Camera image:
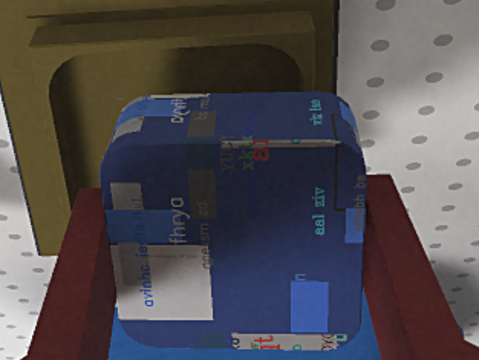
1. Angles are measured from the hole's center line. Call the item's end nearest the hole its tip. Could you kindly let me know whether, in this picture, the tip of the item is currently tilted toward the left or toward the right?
The tip is tilted toward the right.

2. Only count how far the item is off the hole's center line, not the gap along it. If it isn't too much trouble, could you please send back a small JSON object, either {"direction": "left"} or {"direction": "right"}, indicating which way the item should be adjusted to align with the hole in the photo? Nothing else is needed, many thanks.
{"direction": "left"}

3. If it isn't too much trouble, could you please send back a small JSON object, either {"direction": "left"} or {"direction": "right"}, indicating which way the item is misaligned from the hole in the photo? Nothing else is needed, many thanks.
{"direction": "right"}

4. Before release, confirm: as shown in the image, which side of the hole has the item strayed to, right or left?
Right

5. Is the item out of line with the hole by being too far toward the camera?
No

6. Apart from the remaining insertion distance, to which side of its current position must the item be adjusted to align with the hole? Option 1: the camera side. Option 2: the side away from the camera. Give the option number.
1

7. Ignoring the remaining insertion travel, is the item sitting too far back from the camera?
Yes.

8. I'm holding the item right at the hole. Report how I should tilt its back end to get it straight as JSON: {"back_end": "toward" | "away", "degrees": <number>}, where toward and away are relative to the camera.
{"back_end": "away", "degrees": 5}
